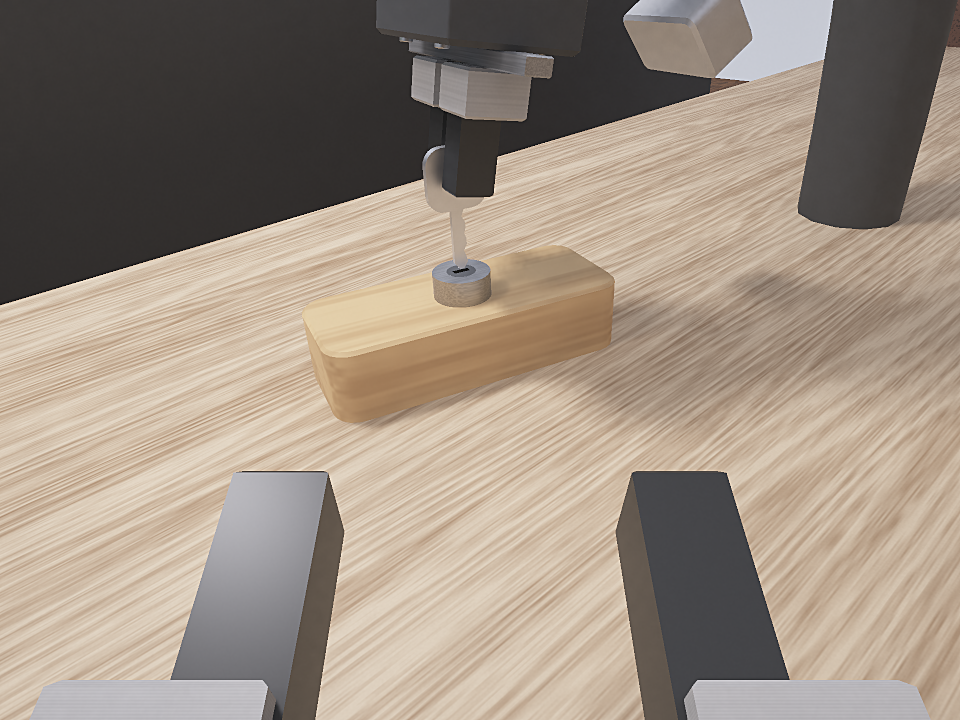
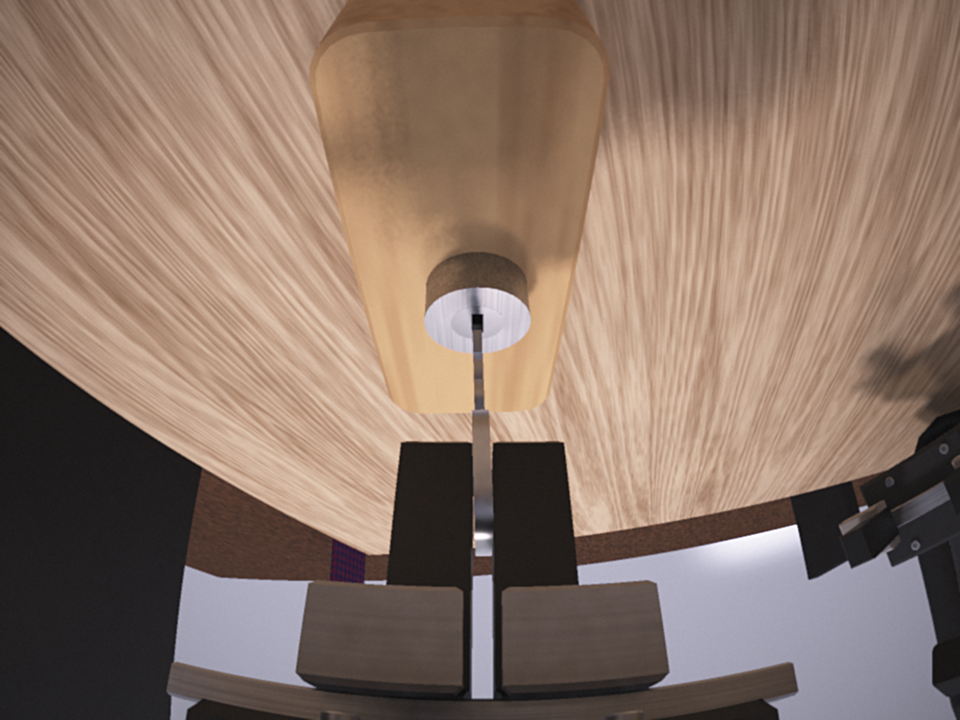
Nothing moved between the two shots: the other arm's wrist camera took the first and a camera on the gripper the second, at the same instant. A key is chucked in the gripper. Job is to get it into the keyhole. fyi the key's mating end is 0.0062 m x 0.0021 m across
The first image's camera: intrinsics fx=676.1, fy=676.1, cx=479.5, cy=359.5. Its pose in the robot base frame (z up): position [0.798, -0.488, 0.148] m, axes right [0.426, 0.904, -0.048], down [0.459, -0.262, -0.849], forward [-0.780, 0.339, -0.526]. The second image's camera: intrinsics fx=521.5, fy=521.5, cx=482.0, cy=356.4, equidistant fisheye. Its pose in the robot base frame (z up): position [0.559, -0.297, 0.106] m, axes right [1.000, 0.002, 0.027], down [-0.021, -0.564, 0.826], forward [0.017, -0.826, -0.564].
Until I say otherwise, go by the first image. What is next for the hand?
It's lined up and straight, so guide it straight in.

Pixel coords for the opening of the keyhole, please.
(461, 270)

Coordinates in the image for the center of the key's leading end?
(461, 267)

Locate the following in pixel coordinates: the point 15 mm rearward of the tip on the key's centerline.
(459, 233)

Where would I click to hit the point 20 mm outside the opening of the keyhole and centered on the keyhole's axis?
(457, 224)

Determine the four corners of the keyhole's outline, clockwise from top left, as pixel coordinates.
(452, 271), (467, 267), (469, 270), (454, 273)

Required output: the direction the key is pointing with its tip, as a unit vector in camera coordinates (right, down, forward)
[0.05, 0.85, 0.53]

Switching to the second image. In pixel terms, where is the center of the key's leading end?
(476, 326)

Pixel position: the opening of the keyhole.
(477, 323)

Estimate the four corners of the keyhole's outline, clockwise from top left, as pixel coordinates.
(471, 313), (483, 313), (483, 332), (471, 332)

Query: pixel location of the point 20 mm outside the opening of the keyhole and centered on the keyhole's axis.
(479, 399)

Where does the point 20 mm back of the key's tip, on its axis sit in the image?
(479, 404)

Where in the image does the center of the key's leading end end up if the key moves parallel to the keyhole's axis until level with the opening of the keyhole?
(476, 322)

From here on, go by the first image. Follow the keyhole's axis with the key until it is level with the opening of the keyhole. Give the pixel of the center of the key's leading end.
(461, 270)

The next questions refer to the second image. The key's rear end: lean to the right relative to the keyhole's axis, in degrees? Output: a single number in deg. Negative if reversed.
0
